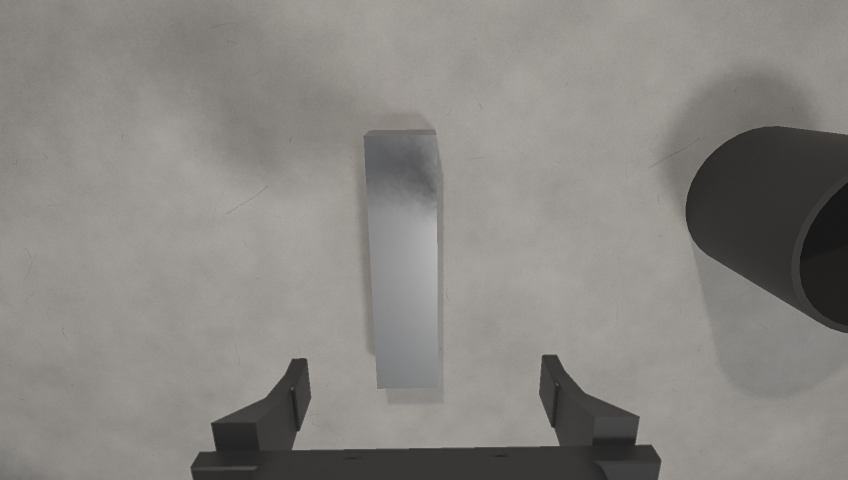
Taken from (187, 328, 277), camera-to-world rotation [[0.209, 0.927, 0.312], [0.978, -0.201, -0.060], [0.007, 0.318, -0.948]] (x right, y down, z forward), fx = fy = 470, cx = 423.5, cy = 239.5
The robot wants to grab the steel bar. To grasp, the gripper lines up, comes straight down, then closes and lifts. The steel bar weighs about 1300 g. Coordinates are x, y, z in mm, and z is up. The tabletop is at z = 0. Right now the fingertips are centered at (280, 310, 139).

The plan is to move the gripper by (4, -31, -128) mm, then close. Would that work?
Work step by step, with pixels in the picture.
Open fingertips: (310, 266) and (440, 264)
Their height above the table: 11 mm
Way in: clear.
The fingers overlap it by 19 mm from their tips.
Width at the pads: 37 mm
Once gripped, the pads press on it head-on.
Weight: about 1300 g
Center of mass: (405, 263), 3 mm horizontally from the middle of where it's gripped
The pads can hold that.
Answer: Yes.

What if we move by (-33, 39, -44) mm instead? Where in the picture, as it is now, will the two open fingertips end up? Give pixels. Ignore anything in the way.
(403, 228) and (598, 225)

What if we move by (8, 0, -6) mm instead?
(320, 387) and (540, 384)
